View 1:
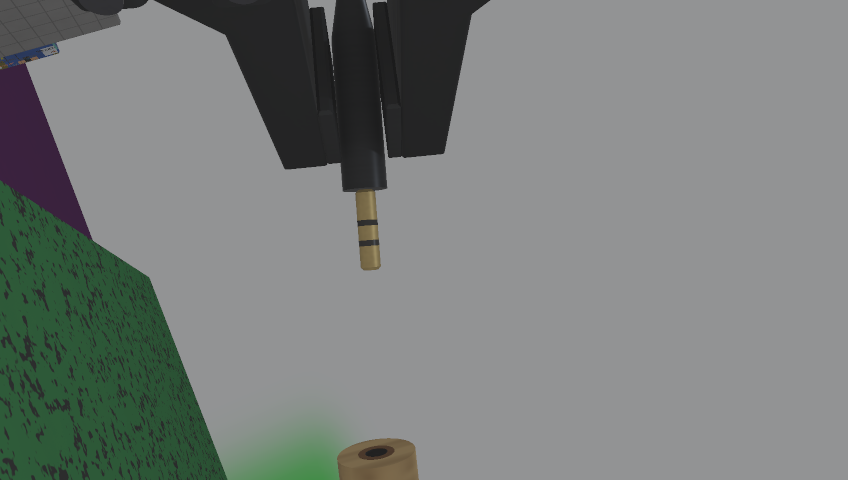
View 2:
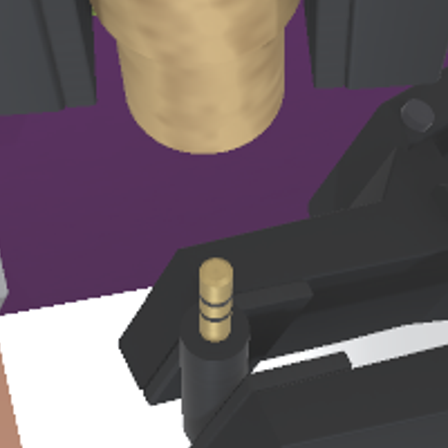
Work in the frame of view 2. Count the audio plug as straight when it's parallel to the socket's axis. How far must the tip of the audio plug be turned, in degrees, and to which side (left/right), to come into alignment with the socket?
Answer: 3 degrees, left
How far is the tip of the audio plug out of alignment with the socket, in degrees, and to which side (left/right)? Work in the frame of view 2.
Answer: 3 degrees, right
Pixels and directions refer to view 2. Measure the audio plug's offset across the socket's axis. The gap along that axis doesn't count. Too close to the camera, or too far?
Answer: Too close.
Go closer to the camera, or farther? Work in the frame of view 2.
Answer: Farther.
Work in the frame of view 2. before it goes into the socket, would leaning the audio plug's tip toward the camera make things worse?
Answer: no
